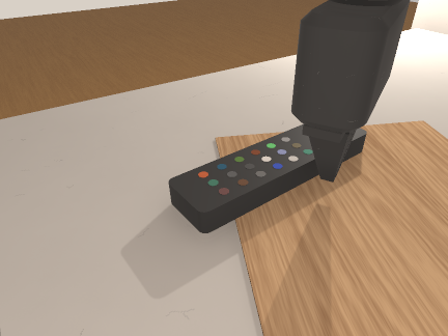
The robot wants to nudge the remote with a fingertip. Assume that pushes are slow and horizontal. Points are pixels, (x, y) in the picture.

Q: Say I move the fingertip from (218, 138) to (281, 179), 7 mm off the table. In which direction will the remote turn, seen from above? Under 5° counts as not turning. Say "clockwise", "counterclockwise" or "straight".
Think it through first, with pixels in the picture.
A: In the picture, it goes mostly right.
The center of mass is at (277, 163).
The push's line passes below the center of mass.
Pushing right, below the center of mass, turns it counterclockwise.
Answer: counterclockwise
